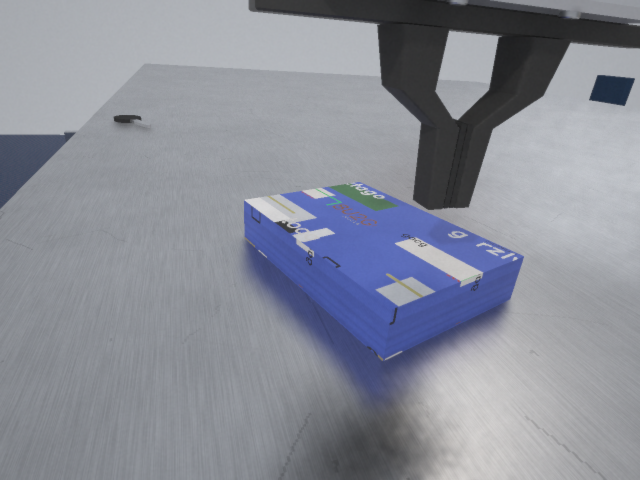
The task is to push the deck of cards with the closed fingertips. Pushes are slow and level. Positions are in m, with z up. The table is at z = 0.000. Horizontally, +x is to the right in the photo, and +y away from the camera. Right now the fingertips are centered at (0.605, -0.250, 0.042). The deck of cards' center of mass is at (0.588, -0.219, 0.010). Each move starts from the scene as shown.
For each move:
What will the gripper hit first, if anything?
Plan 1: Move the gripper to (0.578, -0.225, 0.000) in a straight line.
The deck of cards
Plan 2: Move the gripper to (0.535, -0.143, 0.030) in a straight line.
Nothing
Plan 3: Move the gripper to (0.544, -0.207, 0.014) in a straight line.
The deck of cards
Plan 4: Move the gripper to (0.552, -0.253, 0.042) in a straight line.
Nothing
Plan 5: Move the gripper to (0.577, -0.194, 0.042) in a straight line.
Nothing
